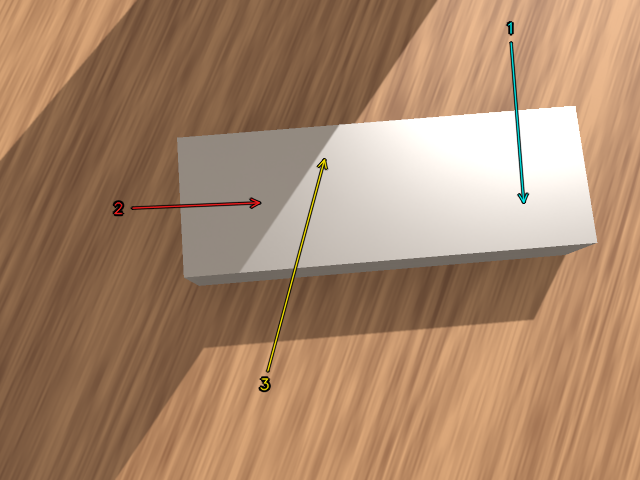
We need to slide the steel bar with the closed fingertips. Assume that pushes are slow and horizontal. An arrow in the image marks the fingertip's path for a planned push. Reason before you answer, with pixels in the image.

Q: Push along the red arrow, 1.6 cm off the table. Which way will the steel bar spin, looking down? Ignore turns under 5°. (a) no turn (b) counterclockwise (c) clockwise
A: Center of mass: (380, 199)
Path: (132, 208) to (259, 202)
The line of the push goes through the center of mass.
That leaves almost no lever to turn it.
Answer: a
